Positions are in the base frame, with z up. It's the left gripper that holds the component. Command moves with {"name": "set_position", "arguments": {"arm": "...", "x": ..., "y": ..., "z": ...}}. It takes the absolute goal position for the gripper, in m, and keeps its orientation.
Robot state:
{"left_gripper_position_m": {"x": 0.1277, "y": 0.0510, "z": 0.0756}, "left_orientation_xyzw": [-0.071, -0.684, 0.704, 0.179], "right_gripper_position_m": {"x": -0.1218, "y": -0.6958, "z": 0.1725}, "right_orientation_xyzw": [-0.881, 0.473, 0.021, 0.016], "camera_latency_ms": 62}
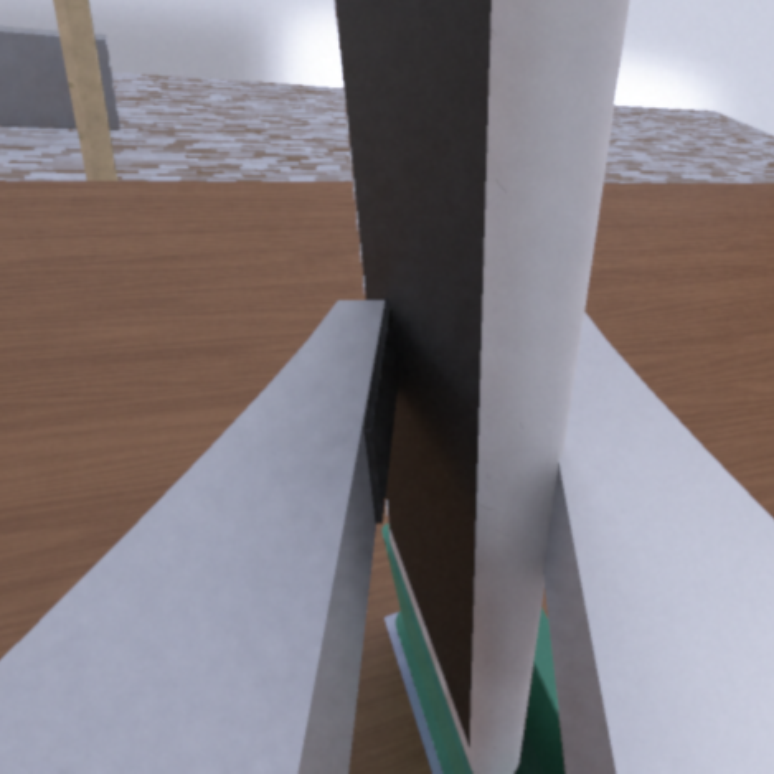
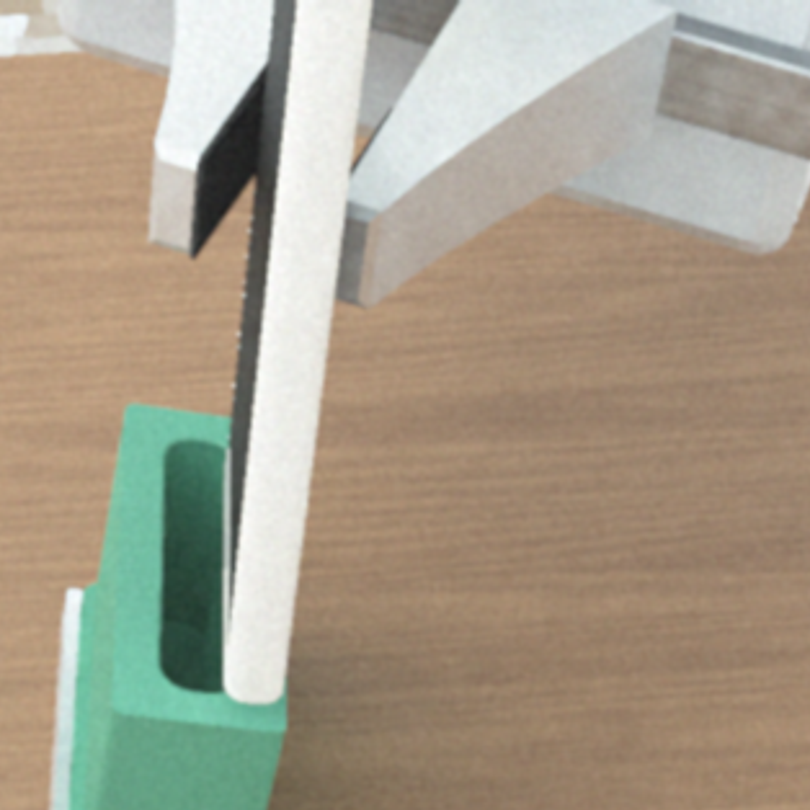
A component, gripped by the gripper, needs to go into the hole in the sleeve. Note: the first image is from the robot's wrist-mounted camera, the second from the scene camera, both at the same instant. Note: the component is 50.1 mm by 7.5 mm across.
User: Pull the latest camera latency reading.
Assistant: 62 ms
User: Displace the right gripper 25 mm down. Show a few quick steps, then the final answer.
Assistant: Now at {"x": -0.1218, "y": -0.6958, "z": 0.1725}
Move by {"x": 0.0000, "y": 0.0000, "z": -0.0250}
x: -0.1218 + 0.0000 = -0.1218
y: -0.6958 + 0.0000 = -0.6958
z: 0.1725 - 0.0250 = 0.1475
Answer: {"name": "set_position", "arguments": {"arm": "right", "x": -0.1218, "y": -0.6958, "z": 0.1475}}
